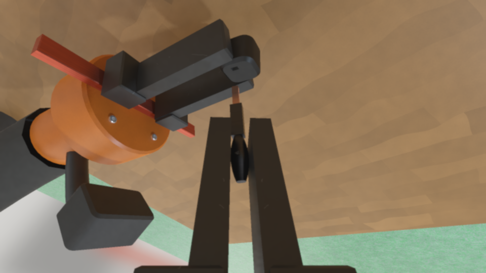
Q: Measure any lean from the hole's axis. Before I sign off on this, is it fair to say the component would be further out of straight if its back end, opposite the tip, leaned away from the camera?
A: No
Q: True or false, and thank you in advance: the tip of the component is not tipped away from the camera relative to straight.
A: False
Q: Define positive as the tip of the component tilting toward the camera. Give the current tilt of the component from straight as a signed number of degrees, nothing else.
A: -10
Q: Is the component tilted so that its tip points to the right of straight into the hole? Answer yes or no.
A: no
